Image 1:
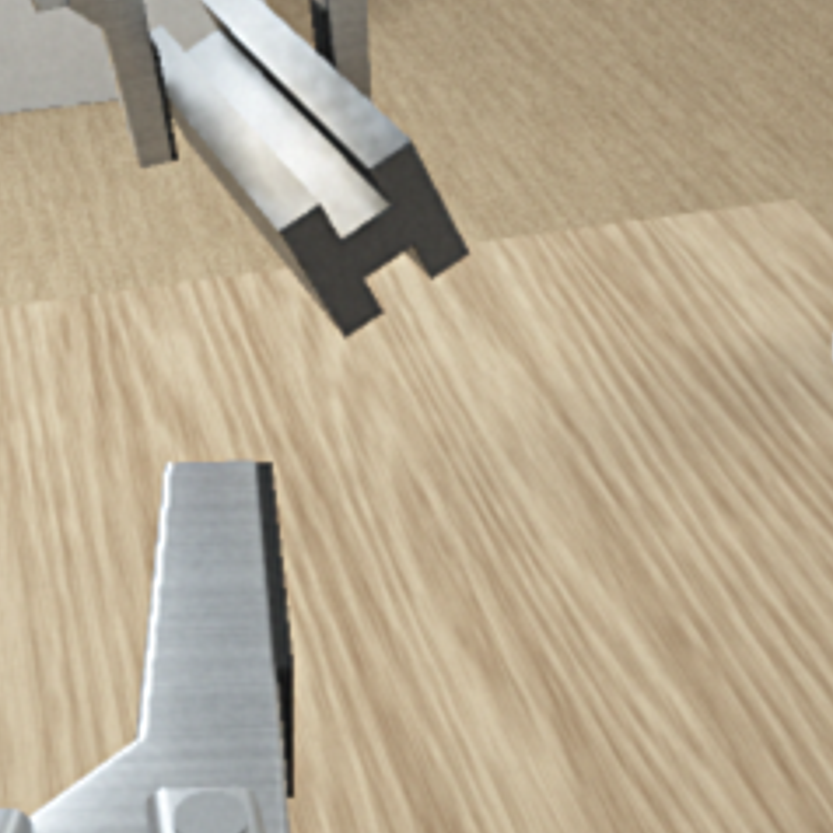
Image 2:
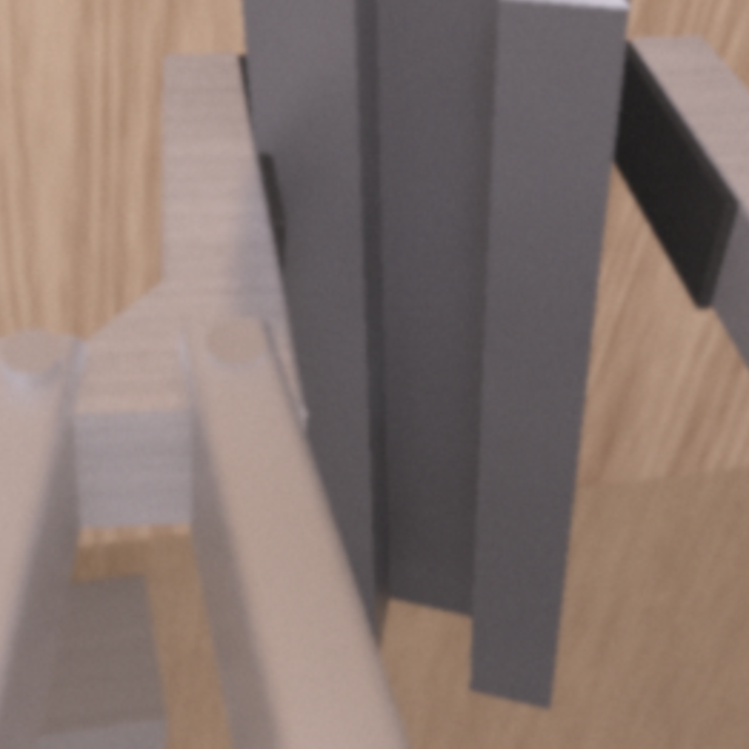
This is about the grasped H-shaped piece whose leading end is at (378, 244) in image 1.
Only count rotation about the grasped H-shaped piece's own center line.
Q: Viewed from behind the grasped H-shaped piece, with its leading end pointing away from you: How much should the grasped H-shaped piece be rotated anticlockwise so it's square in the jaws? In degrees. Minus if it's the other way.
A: 21
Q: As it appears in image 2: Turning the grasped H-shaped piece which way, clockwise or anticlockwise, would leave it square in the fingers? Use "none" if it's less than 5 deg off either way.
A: Anticlockwise
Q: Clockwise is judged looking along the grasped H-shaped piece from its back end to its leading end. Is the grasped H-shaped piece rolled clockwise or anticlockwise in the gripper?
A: Clockwise
